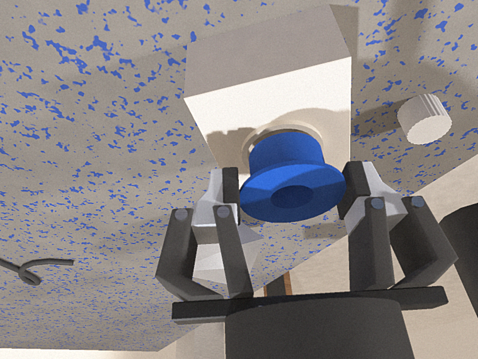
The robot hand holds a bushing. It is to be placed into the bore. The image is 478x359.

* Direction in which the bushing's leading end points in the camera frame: [-0.06, -0.81, 0.58]
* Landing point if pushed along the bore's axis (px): [282, 145]
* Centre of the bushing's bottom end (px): [285, 157]
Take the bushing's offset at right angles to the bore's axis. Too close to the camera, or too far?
Too close.
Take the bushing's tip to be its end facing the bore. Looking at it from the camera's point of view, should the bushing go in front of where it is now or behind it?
behind
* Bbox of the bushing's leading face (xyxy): [248, 132, 321, 178]
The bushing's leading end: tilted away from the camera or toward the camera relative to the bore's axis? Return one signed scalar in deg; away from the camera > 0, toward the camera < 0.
-1
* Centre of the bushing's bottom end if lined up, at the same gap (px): [284, 165]
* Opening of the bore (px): [282, 153]
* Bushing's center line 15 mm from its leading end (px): [289, 184]
